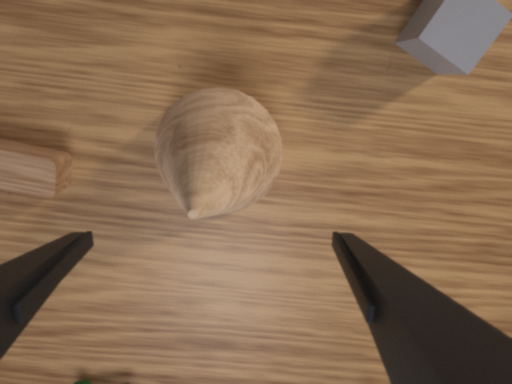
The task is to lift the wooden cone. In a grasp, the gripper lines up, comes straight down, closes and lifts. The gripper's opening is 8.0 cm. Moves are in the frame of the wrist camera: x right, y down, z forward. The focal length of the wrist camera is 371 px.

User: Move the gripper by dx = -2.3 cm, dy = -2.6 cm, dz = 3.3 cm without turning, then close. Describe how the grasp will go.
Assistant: A finger catches its edge, and pushes it aside.
